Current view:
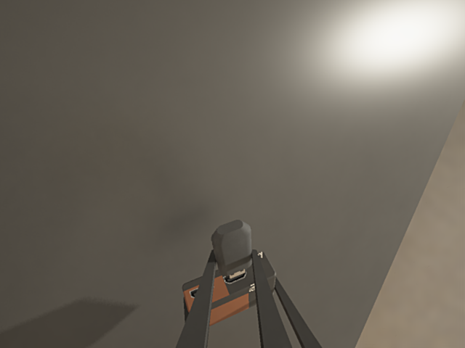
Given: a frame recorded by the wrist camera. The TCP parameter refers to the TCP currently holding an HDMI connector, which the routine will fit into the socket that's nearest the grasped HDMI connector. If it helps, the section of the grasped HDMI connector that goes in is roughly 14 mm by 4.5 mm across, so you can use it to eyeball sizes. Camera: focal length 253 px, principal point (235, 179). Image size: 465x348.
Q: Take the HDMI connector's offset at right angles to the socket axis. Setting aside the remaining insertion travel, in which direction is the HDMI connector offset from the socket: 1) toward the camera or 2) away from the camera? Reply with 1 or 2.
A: 1
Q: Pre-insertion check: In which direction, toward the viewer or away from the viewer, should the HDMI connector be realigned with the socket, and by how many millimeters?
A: Away from the viewer, 2.6 mm
